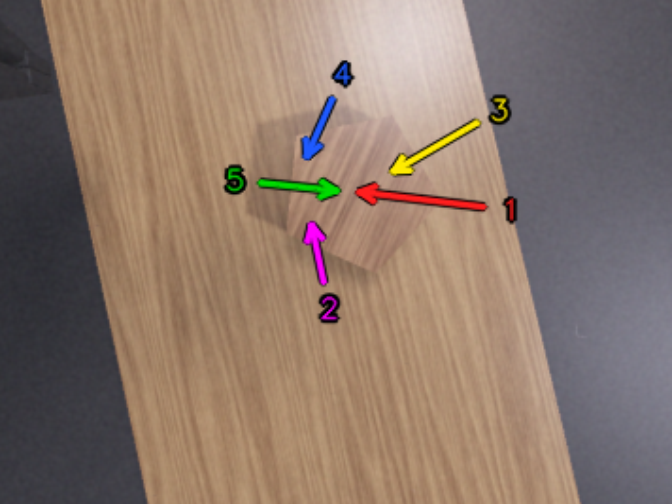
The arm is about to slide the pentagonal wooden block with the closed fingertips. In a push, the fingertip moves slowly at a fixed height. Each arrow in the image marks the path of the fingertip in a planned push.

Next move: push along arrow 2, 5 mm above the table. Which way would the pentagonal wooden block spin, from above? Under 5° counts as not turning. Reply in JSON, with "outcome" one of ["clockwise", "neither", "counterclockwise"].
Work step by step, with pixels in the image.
The push goes from (323, 282) to (311, 225).
In the image, it goes mostly up.
The center of mass is at (357, 192).
The push's line passes left of the center of mass.
Pushing up, left of the center of mass, turns it clockwise.
Answer: {"outcome": "clockwise"}
